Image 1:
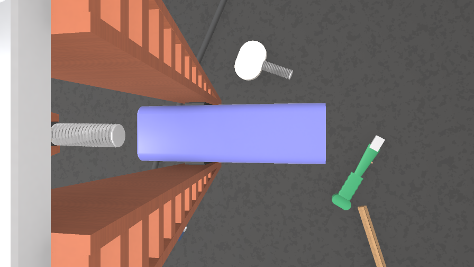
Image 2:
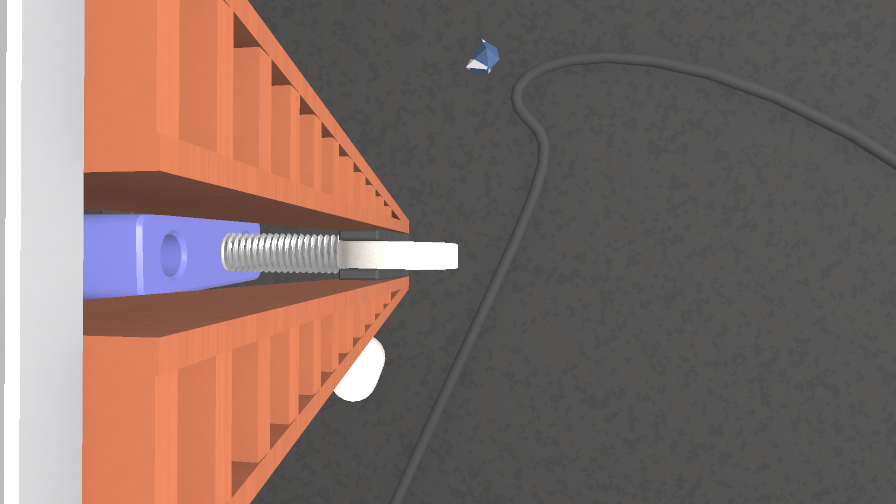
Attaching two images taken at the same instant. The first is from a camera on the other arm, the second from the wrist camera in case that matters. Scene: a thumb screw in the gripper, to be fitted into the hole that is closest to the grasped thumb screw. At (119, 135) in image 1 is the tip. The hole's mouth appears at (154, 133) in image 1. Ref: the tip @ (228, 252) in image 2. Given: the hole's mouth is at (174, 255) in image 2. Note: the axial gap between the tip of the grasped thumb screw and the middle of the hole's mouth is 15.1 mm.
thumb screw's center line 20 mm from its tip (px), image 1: (78, 134)
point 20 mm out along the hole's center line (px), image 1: (110, 133)
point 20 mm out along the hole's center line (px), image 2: (249, 255)
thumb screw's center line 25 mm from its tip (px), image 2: (325, 253)
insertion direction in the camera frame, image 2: [-1.00, 0.00, 0.10]
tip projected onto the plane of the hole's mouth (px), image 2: (171, 252)
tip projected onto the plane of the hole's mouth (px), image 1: (152, 135)
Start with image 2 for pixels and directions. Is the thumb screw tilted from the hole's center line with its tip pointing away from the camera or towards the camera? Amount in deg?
2° towards
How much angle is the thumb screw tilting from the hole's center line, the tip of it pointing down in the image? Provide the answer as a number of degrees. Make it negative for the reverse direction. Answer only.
-1
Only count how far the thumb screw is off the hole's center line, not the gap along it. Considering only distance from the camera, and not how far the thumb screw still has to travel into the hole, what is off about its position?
It is too close to the camera
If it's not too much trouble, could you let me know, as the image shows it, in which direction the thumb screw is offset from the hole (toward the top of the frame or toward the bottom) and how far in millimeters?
Toward the top of the frame, 1 mm
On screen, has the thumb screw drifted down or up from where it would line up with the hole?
Up
